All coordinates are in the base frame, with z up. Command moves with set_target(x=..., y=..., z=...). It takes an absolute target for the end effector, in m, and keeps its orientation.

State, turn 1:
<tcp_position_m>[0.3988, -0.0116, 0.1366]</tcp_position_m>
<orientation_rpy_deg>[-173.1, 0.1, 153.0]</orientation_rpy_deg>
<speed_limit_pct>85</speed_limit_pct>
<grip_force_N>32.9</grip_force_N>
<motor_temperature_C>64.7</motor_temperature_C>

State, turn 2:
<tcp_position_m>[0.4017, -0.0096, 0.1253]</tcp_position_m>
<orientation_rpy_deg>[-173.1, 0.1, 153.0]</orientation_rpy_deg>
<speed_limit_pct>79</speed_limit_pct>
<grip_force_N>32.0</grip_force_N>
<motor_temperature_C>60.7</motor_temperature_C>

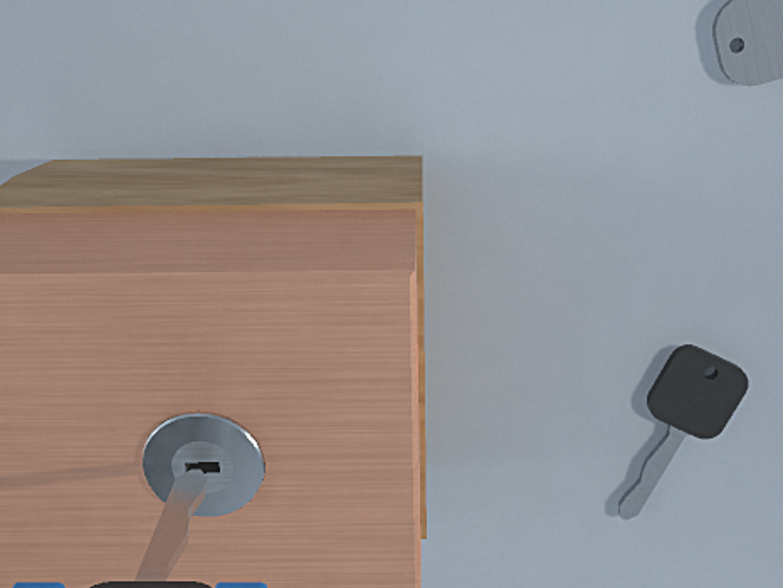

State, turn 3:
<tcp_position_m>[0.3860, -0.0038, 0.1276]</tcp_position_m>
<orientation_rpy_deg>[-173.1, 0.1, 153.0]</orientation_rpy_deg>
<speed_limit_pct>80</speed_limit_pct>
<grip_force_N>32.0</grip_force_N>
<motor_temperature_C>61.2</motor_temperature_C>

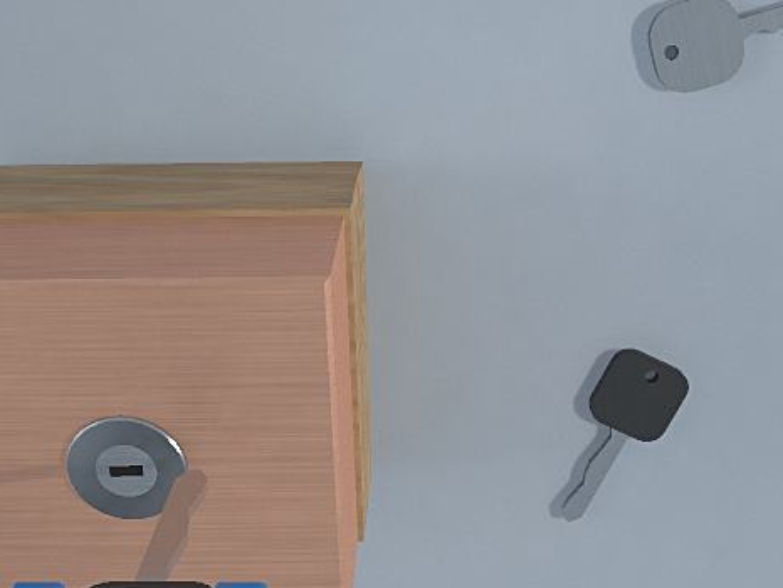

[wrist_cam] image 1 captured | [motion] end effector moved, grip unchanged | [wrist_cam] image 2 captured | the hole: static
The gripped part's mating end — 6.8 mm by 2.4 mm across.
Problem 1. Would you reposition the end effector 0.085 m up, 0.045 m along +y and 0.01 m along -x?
set_target(x=0.3760, y=0.0412, z=0.2126)
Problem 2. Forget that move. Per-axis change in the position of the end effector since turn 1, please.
[-0.0128, 0.0078, -0.0090]
